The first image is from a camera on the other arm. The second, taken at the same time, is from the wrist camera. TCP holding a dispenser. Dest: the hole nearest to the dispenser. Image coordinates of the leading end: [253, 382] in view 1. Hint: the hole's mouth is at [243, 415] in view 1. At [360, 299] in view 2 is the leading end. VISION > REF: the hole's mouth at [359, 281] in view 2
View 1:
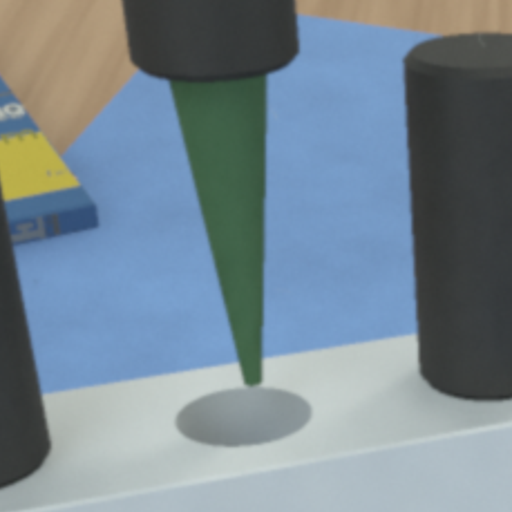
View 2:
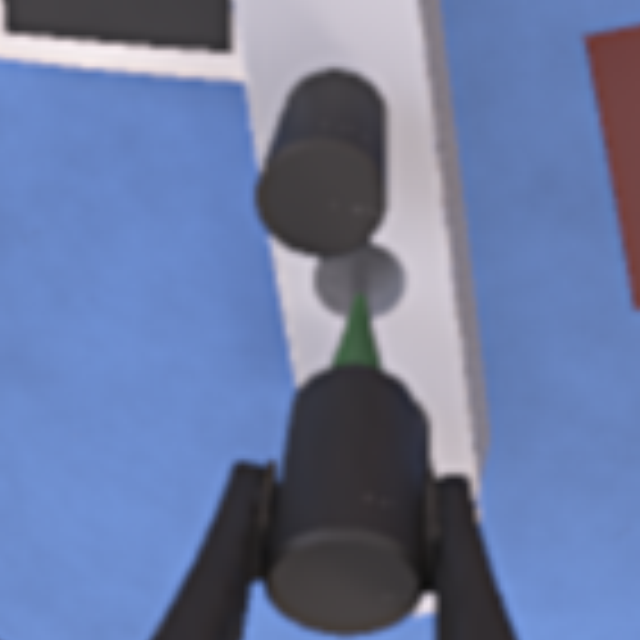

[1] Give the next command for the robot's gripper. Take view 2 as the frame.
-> It's lined up and straight, so slide it straight in.
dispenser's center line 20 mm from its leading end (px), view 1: [235, 230]
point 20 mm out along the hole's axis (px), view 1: [226, 267]
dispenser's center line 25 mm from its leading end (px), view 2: [356, 364]
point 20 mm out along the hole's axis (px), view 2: [356, 330]
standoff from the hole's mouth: 4 mm
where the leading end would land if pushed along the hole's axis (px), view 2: [361, 289]
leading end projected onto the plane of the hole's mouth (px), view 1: [256, 413]
